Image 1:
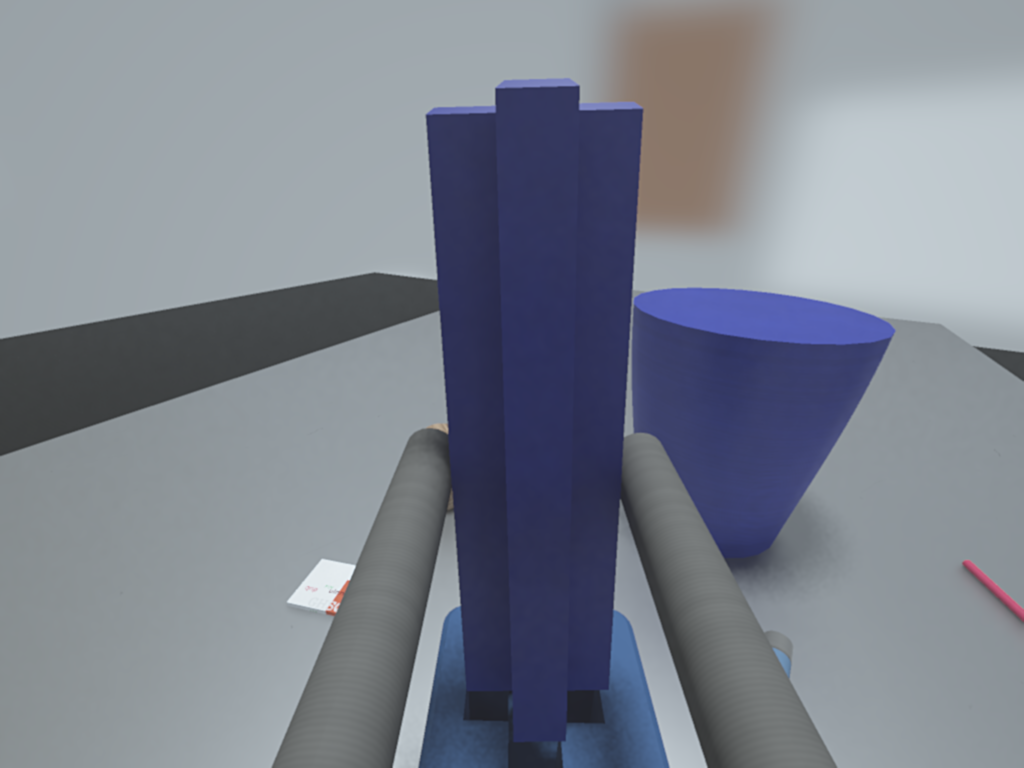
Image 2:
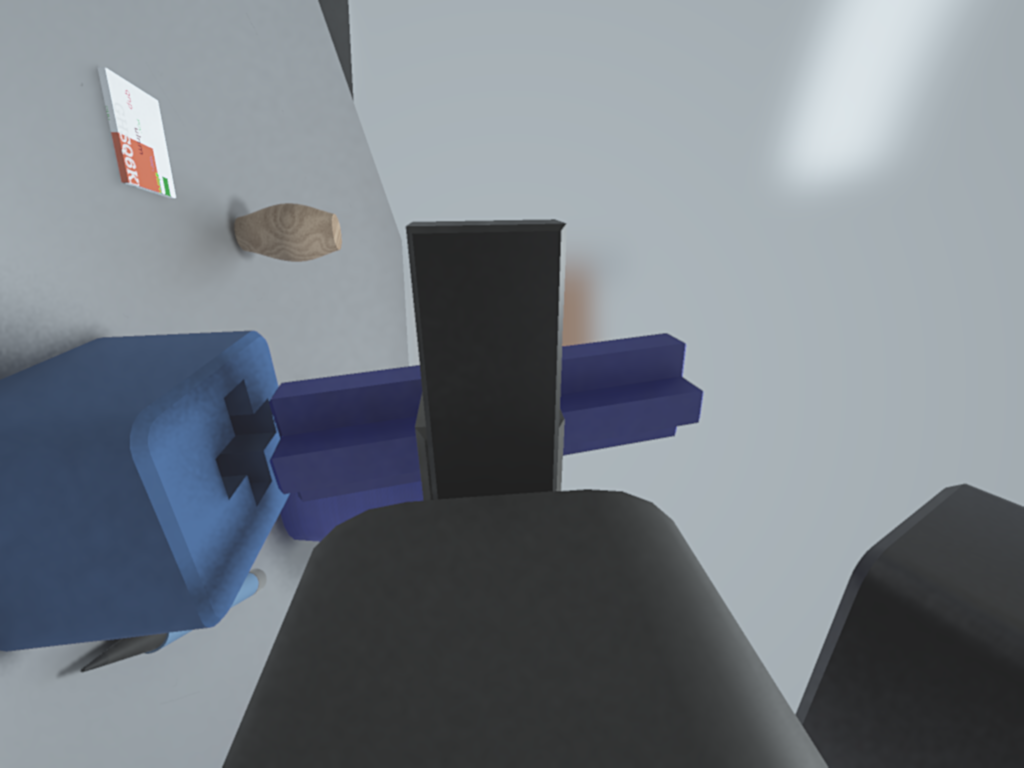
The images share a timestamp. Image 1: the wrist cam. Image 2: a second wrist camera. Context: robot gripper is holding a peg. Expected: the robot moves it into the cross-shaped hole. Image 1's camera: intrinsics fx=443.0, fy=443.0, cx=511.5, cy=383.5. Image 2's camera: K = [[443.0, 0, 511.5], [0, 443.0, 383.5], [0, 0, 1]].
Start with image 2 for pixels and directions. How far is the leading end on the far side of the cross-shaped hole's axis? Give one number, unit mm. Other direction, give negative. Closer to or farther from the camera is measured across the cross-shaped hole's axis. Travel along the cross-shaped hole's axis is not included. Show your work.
Image 2: leading end at [287, 443], cross-shaped hole at [250, 443]
Image 1: leading end at [536, 672], cross-shaped hole at [533, 695]
Let g be the gap along the axis, d the offset away from image 2's camera, and s the offset downward in image 2
s ≈ 0.8 mm
In image 2 it looks 8.8 mm out along the axis: 0.91 g + 0.41 d = 8.8
In image 1 it looks 4.5 mm out along the axis: 0.53 g + 0.77 d - 0.34 s = 4.5
Solving: g = 10.0 mm, d = -0.7 mm
So: -0.7

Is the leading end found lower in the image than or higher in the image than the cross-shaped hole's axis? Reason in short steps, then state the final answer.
Leading end at [287, 443], cross-shaped hole at [250, 443]
Gap along the axis ≈ 10.0 mm
Pushed straight in, it lands at [249, 446]
Its miss has a component of 2.9 px toward the bottom of the picture
Scale that way ≈ 3.69 px/mm
Offset = 2.9 / 3.69 = 0.8 mm
So: lower

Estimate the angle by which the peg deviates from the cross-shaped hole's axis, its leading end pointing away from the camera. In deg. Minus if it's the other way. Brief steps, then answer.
If it were straight, the peg would be seen about 70° from end-on
It's seen about 73° from end-on
Its rear end leans 73 - 70 = 3° further from the camera, so its leading end points nearer to the camera
So: -3
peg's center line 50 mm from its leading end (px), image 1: [535, 486]
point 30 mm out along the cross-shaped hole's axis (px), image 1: [538, 607]
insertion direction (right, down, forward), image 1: [-0.02, 0.92, 0.39]
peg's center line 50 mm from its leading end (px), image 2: [468, 416]
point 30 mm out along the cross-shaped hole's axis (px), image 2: [363, 435]
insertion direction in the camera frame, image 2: [-0.99, 0.06, -0.12]
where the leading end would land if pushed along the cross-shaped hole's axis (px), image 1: [534, 699]
